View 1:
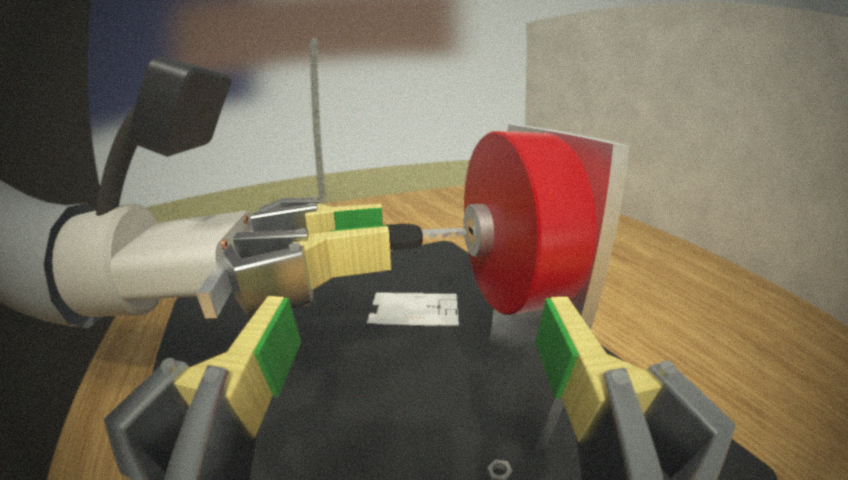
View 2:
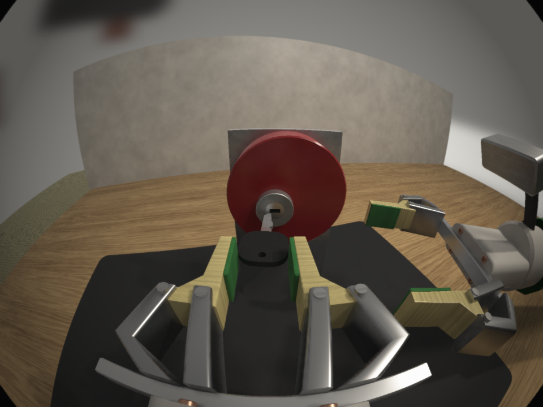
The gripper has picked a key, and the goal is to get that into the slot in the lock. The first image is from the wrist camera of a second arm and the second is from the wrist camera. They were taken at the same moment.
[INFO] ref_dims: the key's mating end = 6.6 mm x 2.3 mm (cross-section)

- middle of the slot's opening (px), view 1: (471, 230)
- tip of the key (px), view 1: (465, 232)
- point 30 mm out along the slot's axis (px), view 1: (410, 235)
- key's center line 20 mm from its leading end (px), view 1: (425, 234)
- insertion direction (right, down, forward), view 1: [0.98, -0.09, 0.20]
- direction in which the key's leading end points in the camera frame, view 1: [0.99, -0.06, 0.12]
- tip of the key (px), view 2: (269, 214)
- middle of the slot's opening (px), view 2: (274, 210)
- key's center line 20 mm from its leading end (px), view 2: (266, 231)
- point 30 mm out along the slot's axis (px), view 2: (276, 237)
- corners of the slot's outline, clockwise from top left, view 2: (269, 209), (280, 209), (280, 212), (269, 212)
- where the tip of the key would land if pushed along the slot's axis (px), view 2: (269, 213)
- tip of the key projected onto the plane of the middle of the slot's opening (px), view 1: (468, 231)
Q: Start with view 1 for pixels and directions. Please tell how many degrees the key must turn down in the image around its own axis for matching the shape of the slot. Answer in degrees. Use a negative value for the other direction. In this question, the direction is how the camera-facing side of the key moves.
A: 0
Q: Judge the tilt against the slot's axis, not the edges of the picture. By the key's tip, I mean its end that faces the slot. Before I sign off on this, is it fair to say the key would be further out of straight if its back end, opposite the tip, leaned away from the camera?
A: Yes
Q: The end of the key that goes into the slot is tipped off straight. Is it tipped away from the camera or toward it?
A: toward
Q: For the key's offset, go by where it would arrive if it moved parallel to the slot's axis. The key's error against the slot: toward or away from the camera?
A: Away
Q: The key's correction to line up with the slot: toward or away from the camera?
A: Toward
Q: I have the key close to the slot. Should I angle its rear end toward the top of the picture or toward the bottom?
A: Bottom
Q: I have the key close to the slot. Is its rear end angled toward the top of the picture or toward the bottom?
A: Top
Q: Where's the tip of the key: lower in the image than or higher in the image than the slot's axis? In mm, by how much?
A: 0.5 mm lower
